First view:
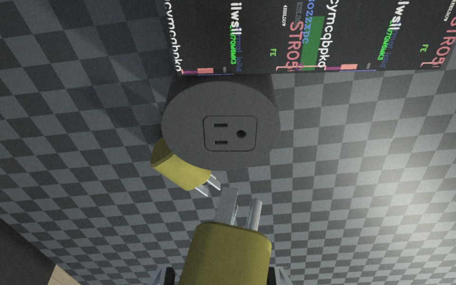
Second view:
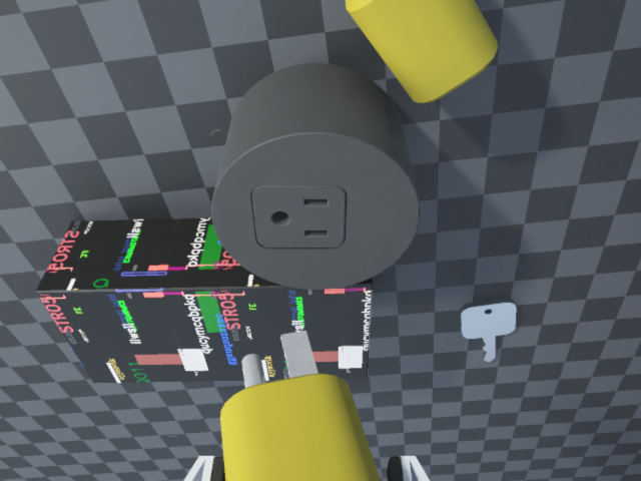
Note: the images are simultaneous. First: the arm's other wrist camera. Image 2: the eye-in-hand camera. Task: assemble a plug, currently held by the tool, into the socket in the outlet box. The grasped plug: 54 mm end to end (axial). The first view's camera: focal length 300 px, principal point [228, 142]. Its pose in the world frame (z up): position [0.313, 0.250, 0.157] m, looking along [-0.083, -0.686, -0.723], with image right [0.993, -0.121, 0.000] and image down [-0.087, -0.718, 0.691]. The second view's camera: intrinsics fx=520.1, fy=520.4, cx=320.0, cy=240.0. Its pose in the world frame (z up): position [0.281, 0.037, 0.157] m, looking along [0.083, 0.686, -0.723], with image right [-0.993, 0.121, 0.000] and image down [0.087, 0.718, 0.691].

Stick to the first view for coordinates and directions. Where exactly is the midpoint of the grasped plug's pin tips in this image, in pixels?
[242, 198]
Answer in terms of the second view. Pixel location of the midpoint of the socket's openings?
[299, 218]
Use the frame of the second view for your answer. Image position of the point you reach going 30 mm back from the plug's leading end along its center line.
[296, 463]
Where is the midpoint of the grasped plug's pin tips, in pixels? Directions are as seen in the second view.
[274, 354]
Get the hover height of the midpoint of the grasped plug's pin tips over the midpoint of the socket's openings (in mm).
45.8 mm
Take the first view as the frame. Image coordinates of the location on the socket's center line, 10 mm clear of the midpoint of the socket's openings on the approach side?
[230, 147]
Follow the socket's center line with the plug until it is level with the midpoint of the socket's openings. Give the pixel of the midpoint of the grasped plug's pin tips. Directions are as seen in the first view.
[239, 127]
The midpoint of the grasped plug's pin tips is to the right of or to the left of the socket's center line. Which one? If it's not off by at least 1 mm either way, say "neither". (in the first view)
right
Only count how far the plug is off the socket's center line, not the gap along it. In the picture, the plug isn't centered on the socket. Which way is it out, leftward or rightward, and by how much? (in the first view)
Rightward, 5.4 mm
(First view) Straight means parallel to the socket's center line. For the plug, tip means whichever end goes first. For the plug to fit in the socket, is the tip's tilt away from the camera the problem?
No
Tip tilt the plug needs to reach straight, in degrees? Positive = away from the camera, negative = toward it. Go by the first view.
+7°
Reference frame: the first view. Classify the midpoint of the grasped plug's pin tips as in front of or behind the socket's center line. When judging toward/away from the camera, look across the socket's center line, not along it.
in front
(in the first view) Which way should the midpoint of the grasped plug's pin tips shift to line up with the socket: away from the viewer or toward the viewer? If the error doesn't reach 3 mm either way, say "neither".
away
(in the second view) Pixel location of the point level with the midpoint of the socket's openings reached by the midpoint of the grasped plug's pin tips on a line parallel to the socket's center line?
[283, 231]
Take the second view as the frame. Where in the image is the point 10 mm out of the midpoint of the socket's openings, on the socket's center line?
[298, 241]
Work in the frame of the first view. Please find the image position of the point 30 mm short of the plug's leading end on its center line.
[226, 270]
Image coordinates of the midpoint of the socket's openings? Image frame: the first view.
[229, 134]
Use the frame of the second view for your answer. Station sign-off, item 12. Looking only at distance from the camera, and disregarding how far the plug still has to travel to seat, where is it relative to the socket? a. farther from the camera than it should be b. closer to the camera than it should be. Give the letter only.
a
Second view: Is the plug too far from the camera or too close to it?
Too far from the camera, by 5.7 mm.
